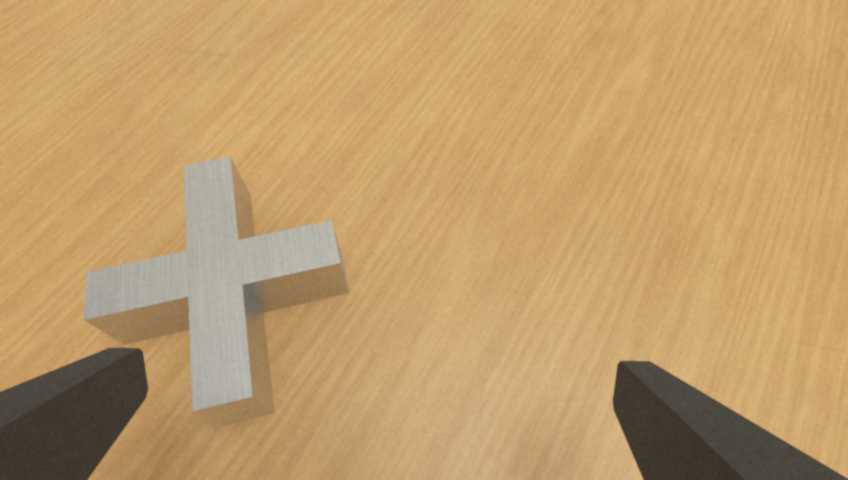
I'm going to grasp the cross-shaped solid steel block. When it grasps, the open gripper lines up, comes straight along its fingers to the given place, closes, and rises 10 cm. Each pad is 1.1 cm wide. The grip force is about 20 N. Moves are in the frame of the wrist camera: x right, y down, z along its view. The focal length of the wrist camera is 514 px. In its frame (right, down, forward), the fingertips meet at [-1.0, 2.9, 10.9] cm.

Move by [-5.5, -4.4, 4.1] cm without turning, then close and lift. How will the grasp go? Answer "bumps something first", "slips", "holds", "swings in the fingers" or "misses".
misses

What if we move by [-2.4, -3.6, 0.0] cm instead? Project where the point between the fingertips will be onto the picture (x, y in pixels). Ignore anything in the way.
[265, 209]

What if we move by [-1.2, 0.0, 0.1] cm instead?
[323, 375]

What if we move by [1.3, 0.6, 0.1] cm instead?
[441, 403]

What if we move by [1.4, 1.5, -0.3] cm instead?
[445, 451]

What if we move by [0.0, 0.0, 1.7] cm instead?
[383, 357]

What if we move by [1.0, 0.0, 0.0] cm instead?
[427, 376]

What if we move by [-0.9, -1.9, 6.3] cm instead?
[369, 269]

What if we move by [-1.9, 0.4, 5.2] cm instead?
[334, 345]
